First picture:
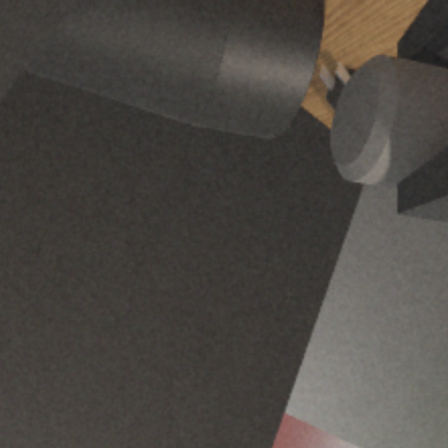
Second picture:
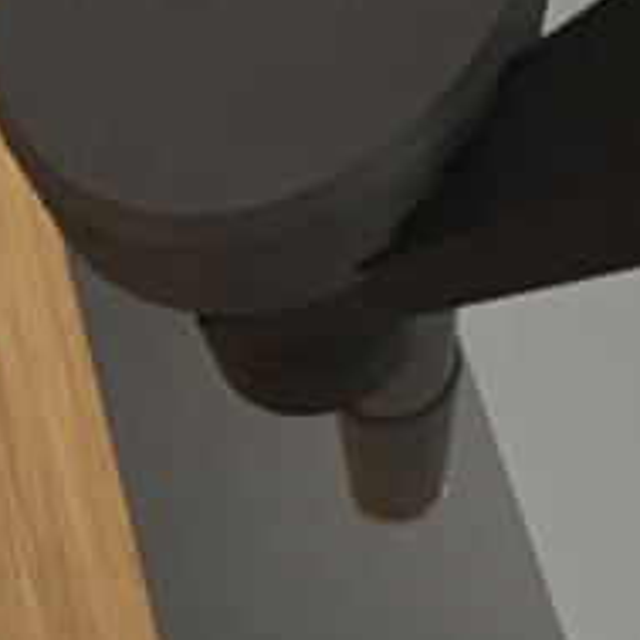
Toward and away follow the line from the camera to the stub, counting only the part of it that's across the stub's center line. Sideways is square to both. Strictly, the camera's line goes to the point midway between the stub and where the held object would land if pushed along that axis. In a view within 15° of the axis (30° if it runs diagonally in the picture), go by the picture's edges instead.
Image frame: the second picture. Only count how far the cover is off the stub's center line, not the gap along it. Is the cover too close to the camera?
Yes.
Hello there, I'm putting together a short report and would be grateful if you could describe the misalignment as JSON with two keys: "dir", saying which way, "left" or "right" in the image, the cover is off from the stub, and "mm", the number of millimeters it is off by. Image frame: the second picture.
{"dir": "left", "mm": 10.0}
